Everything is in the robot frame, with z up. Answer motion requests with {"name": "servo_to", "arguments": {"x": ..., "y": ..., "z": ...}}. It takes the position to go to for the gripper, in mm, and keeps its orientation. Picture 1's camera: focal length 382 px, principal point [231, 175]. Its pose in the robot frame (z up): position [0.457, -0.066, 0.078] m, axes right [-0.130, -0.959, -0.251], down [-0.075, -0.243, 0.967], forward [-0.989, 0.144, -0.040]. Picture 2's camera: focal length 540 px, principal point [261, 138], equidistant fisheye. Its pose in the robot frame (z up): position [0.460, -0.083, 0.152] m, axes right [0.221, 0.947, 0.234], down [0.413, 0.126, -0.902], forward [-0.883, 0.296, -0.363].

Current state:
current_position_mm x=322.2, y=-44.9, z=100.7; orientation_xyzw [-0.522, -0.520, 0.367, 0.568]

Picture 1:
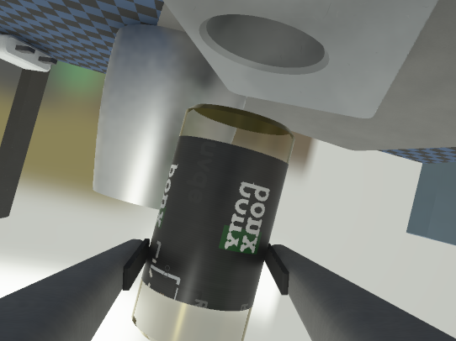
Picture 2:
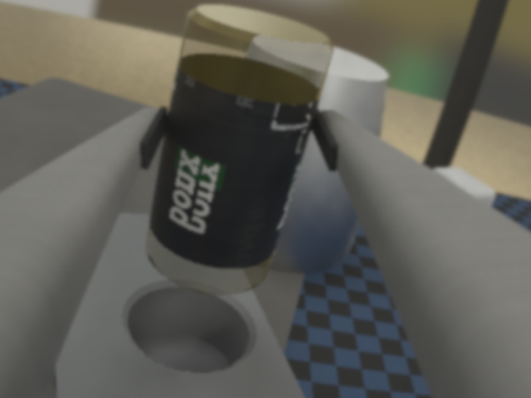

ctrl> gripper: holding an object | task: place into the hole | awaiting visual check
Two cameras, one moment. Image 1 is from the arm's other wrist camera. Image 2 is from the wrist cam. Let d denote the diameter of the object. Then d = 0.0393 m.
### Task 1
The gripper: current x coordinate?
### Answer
322.2 mm
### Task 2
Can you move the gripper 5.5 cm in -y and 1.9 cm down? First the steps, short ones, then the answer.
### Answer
Now at x=322.2, y=-44.9, z=100.7
Move by x=0.0, y=-55.0, z=-19.0
x: 322.2 + 0.0 = 322.2
y: -44.9 - 55.0 = -99.9
z: 100.7 - 19.0 = 81.7
So: {"name": "servo_to", "arguments": {"x": 322.2, "y": -99.9, "z": 81.7}}
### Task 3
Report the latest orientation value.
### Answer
[-0.522, -0.520, 0.367, 0.568]
